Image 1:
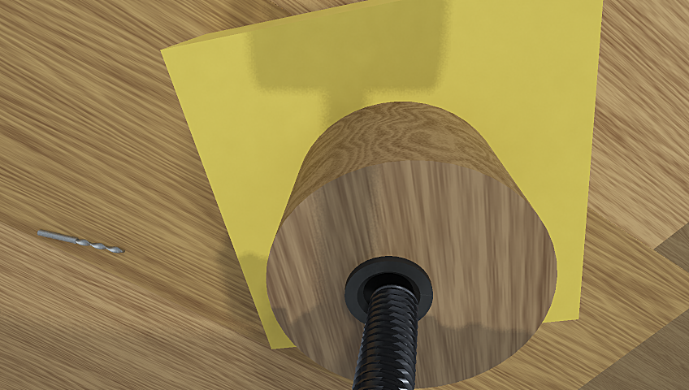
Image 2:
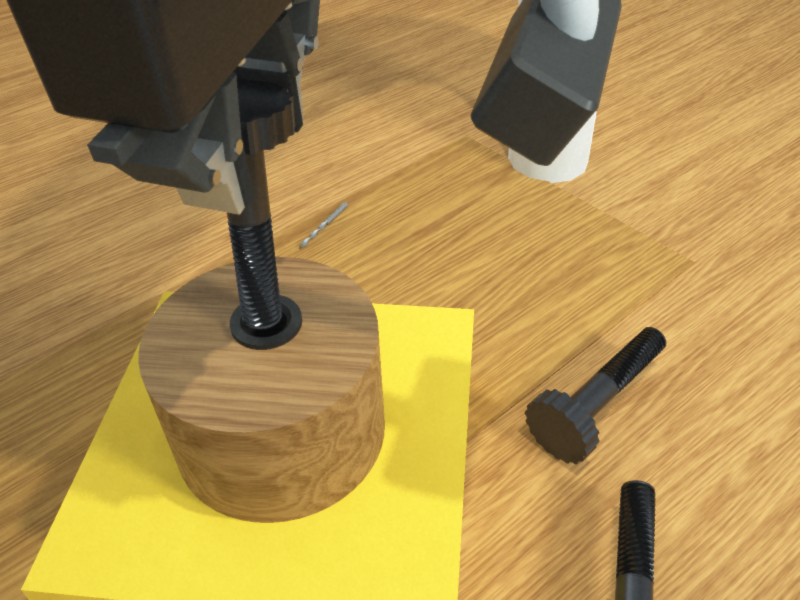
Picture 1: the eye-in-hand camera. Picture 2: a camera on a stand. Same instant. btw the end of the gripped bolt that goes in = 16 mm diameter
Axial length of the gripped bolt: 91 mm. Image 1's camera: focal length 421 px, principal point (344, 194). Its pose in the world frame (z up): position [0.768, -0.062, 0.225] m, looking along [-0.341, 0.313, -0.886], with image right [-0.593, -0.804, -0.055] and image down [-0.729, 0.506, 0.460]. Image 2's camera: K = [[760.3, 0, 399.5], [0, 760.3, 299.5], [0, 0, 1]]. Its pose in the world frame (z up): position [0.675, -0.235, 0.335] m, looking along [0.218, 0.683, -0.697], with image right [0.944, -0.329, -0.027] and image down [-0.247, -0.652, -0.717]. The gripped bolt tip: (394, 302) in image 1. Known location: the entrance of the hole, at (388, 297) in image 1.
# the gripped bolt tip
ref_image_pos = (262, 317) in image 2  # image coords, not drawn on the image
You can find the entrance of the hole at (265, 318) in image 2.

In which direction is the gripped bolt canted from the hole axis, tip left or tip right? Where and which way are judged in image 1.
Right
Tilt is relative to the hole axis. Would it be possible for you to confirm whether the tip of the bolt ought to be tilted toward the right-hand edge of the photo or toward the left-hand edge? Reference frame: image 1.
It ought to be tilted toward the left-hand edge.
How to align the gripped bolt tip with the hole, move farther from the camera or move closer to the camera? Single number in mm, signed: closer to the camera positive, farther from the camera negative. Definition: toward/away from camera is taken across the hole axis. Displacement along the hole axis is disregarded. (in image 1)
0.5
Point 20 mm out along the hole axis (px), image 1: (391, 344)
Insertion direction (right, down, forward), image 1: [0.06, -0.46, 0.89]
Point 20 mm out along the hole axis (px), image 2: (257, 282)
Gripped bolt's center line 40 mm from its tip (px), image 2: (251, 232)
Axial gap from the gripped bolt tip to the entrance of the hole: 2.2 mm
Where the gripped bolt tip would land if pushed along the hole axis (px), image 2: (263, 321)
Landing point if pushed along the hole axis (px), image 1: (393, 298)
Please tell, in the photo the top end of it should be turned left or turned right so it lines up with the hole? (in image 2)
left
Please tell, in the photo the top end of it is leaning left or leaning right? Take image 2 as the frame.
right
